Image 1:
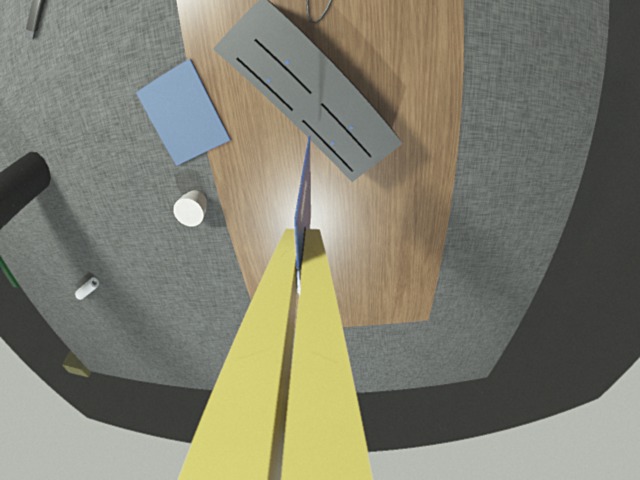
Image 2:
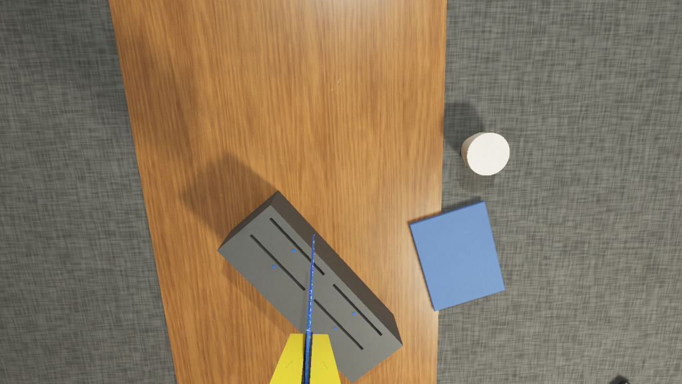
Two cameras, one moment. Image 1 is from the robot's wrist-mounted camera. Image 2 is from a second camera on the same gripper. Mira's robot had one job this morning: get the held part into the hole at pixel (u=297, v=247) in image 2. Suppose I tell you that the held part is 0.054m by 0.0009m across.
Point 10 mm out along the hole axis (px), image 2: [296, 253]
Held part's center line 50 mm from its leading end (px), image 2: [309, 335]
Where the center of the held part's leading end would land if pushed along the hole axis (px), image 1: [312, 149]
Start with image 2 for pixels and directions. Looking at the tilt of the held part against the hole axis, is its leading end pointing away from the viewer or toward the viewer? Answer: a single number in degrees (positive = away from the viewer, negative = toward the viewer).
1
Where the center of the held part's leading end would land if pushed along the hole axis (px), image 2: [314, 244]
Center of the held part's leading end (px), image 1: [310, 178]
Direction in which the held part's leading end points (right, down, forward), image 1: [0.02, -0.60, 0.80]
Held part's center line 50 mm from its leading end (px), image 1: [304, 225]
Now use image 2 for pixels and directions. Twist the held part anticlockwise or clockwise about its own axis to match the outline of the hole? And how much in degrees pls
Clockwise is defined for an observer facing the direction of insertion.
Anticlockwise, 43°
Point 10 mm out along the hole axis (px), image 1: [328, 151]
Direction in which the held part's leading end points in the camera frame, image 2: [-0.05, -0.24, 0.97]
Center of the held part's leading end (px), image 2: [312, 280]
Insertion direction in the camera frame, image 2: [-0.04, -0.25, 0.97]
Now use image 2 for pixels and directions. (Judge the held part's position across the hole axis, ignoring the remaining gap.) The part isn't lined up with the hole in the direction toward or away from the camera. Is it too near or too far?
Too near
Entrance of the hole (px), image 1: [328, 146]
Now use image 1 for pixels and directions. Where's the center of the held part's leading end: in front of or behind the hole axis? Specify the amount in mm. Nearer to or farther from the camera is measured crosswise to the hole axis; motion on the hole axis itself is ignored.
Behind, 2 mm
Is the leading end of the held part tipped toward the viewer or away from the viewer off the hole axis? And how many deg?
Toward, 1°
